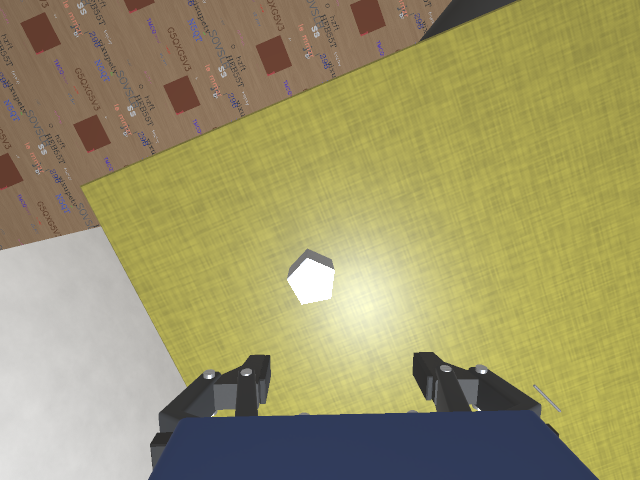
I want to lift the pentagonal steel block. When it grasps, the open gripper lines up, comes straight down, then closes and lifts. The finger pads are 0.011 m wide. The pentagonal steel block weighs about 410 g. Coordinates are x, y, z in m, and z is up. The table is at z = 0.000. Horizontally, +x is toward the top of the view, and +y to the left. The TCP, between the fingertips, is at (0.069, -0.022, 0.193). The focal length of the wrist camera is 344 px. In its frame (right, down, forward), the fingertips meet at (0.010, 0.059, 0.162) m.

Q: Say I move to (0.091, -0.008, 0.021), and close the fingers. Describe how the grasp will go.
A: A finger catches its edge, and pushes it aside.
